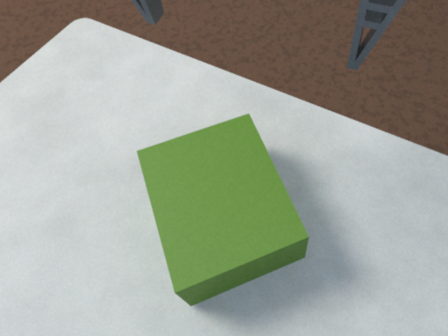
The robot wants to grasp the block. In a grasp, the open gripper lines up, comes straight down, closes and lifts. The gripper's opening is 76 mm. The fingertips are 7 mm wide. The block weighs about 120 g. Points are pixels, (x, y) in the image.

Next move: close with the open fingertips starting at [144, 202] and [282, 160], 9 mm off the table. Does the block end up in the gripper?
Yes
